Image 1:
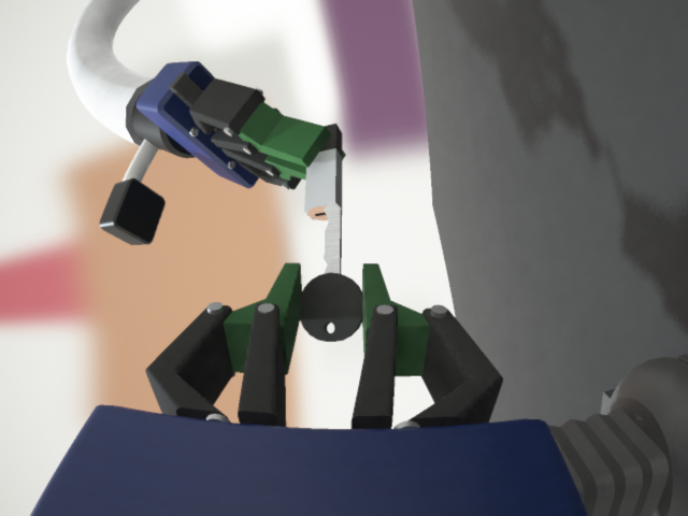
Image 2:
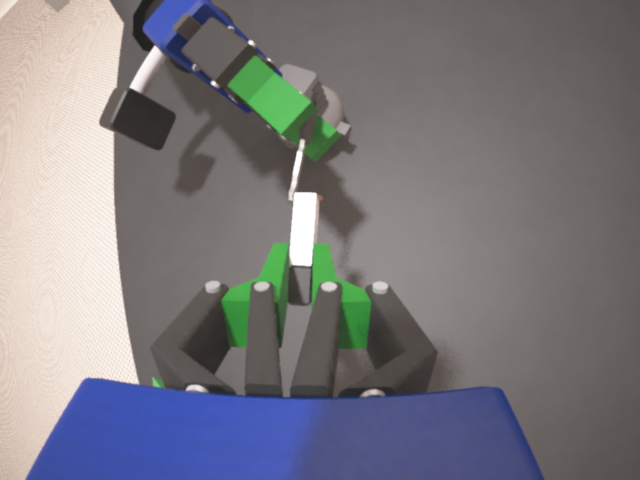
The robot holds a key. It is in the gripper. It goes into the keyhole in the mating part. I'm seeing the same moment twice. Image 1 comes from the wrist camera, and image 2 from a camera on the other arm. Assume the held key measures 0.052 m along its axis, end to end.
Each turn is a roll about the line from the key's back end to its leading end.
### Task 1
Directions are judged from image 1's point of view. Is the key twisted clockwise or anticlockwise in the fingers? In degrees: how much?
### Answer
anticlockwise, 19.0 degrees

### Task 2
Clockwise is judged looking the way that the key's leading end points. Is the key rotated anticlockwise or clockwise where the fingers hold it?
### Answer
anticlockwise

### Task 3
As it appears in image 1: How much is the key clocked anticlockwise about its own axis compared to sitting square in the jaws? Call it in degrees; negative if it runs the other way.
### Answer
19.0
